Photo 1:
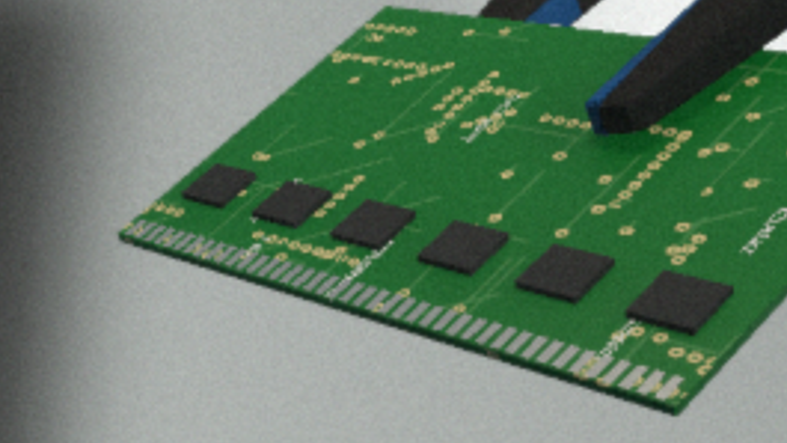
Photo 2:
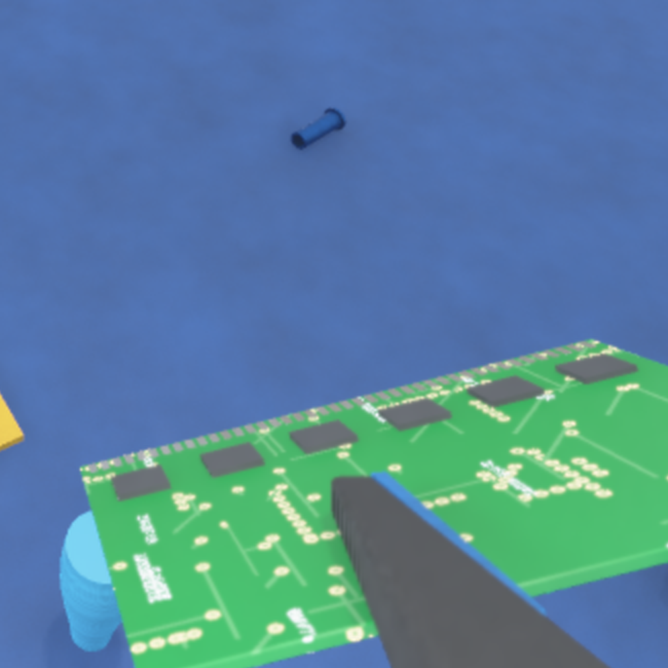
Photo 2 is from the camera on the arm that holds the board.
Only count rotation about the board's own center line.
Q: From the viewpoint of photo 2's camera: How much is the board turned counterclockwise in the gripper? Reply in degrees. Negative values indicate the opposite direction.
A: +13
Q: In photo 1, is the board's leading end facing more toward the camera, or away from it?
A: toward
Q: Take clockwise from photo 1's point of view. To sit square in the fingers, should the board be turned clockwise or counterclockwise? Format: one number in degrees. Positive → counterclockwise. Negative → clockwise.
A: +13
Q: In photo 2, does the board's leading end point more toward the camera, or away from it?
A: away
